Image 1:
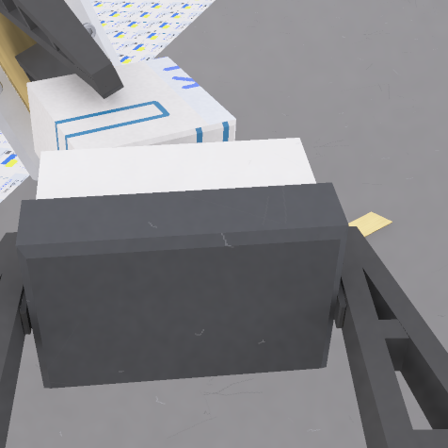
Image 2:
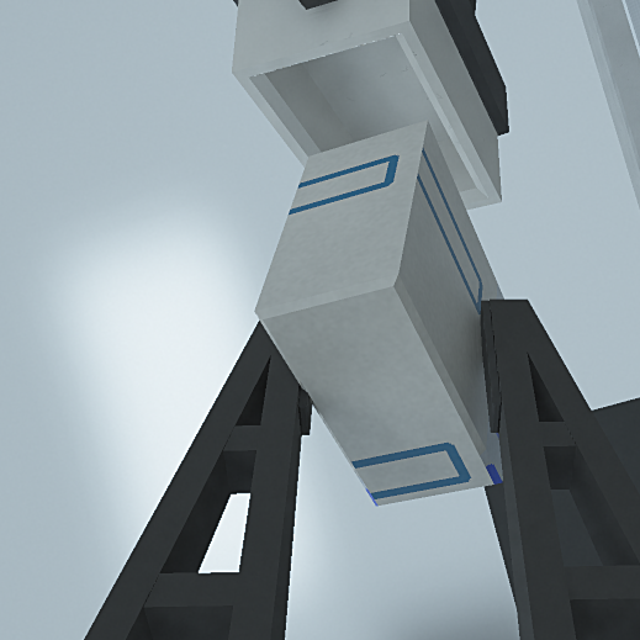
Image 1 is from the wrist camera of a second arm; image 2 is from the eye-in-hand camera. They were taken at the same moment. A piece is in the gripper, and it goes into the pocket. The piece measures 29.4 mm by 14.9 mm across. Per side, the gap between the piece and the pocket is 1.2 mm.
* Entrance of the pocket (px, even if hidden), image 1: (173, 208)
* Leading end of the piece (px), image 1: (162, 175)
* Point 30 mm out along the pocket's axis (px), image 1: (161, 110)
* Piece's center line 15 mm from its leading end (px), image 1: (129, 136)
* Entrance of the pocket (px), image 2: (378, 143)
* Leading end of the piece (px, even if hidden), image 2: (415, 236)
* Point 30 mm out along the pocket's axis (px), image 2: (377, 341)
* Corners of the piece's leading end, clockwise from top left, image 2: (317, 156), (425, 123), (504, 308), (407, 331)
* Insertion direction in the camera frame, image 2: [-0.02, -0.88, 0.48]
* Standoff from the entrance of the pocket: 17 mm
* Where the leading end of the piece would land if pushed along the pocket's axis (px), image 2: (413, 129)
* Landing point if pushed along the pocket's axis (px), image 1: (169, 235)
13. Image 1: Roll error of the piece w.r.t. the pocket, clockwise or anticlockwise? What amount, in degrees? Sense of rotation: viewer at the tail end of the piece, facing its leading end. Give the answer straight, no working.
2.1° anticlockwise
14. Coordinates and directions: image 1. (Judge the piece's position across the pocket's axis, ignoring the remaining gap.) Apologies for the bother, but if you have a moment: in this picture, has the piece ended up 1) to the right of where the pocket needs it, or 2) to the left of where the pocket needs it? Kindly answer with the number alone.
2
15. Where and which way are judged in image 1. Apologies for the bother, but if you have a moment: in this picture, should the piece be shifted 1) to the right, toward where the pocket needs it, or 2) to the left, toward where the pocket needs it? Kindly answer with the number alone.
1
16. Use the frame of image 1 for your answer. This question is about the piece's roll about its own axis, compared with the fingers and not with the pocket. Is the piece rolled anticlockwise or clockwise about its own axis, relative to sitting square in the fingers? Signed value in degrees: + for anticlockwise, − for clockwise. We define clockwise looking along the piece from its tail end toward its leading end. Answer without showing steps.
22.0
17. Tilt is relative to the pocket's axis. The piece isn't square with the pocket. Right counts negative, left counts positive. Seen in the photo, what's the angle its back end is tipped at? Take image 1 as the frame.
21.5°
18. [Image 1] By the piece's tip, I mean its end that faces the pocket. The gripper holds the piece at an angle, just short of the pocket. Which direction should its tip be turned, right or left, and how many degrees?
Left, 21.5 degrees
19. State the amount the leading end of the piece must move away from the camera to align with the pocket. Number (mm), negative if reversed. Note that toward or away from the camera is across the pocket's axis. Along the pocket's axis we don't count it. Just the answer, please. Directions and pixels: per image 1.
-5
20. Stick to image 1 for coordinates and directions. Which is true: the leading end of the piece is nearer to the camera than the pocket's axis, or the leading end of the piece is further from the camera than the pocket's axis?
Further
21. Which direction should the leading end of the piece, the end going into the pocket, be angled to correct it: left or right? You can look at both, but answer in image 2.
left
